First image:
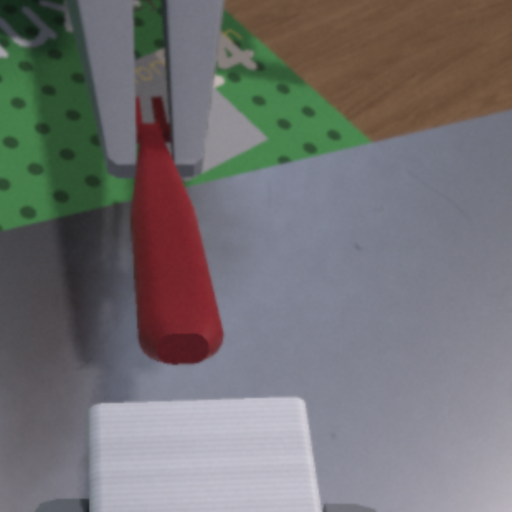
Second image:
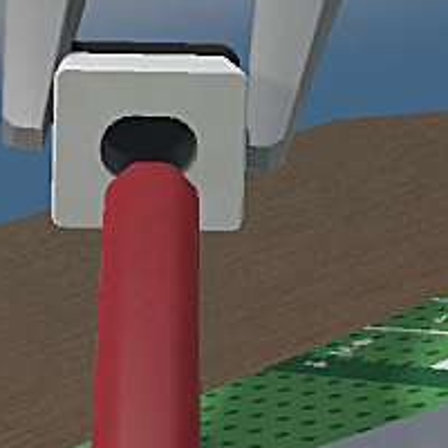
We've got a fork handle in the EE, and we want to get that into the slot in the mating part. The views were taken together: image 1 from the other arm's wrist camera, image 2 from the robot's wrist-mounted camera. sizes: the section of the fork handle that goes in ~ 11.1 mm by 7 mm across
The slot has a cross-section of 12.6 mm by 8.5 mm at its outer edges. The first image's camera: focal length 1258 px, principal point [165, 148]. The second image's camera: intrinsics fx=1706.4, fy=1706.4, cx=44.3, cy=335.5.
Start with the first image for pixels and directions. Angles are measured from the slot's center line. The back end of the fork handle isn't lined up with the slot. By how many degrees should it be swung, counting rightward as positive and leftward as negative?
+2°
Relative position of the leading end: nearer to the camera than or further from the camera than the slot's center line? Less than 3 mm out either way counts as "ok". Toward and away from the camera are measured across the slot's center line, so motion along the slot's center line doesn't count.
ok
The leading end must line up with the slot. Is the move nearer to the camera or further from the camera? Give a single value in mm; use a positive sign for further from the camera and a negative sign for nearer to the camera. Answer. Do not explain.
-1.7
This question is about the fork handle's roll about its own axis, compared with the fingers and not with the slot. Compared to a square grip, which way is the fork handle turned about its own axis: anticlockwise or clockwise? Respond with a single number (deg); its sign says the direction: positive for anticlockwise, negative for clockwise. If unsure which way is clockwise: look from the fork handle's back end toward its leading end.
-1
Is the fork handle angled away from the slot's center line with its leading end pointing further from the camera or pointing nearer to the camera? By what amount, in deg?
Nearer, 33°
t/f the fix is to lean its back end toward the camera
true
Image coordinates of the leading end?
[182, 349]
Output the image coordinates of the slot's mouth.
[193, 444]
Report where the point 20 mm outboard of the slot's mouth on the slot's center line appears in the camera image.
[181, 305]
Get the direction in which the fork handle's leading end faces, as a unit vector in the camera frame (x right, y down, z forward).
[0.05, 0.25, -0.97]
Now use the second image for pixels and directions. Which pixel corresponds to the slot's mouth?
[149, 149]
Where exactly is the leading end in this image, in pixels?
[152, 176]
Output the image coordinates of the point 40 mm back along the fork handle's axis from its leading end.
[145, 423]
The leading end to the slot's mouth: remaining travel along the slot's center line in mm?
14.6 mm
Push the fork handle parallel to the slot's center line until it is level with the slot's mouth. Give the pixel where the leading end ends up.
[149, 162]
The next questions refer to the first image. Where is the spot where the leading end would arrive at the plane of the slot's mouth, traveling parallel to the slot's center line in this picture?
[191, 452]
